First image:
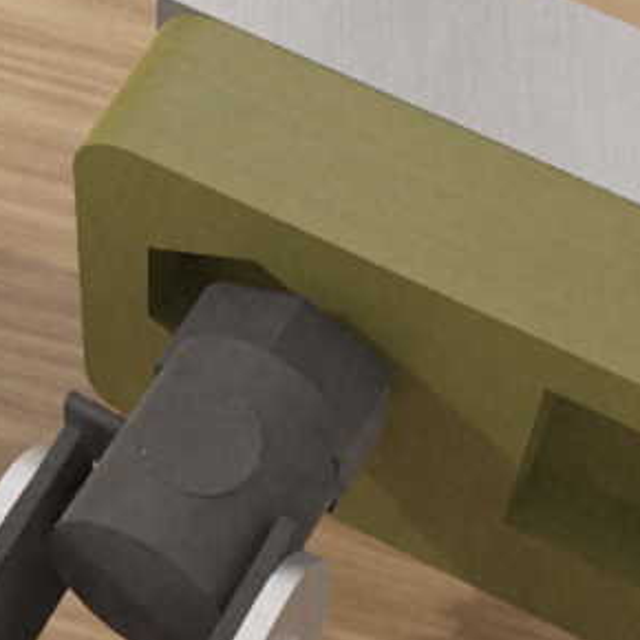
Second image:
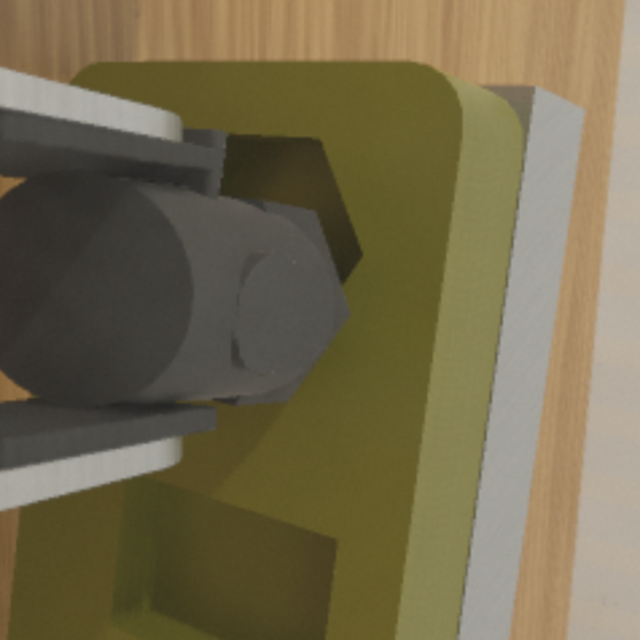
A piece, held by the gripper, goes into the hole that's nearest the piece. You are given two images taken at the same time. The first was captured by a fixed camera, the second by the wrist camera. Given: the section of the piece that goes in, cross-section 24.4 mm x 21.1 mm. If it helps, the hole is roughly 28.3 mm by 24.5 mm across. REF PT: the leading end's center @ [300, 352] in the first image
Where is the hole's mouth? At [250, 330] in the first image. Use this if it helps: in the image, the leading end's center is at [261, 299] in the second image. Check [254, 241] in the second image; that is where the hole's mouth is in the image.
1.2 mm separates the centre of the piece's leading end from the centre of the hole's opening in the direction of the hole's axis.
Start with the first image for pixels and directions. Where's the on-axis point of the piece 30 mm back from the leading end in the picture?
[149, 586]
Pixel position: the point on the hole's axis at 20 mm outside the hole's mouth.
[158, 482]
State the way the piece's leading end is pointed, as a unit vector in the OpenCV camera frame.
[0.51, -0.76, 0.41]
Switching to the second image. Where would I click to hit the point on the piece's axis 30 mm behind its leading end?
[78, 287]
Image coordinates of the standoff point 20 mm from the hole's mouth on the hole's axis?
[145, 233]
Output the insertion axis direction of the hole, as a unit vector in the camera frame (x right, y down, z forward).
[0.62, 0.00, 0.78]
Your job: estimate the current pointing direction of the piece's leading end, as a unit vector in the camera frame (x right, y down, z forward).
[0.63, 0.04, 0.77]
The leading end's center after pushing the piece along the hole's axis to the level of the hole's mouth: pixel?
[267, 298]
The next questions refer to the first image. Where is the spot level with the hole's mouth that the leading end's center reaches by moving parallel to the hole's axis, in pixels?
[306, 343]
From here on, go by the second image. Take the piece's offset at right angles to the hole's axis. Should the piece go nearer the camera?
No
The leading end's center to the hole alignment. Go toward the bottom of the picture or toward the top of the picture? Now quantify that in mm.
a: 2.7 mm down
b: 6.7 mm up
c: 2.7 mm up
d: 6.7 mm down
b
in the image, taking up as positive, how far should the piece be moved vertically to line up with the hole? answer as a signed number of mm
+6.7 mm
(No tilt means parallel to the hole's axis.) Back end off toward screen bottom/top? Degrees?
Toward screen top, 2°
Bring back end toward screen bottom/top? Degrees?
Toward screen bottom, 2°
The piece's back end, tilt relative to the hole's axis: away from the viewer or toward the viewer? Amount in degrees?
away, 1 degree
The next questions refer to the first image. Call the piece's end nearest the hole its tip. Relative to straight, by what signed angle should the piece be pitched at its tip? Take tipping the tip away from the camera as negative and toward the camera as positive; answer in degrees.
-2°
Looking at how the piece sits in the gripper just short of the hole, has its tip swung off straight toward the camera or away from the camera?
Its tip has swung 2° toward the camera.
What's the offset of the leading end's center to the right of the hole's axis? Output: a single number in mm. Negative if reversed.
5.7
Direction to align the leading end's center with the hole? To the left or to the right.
left
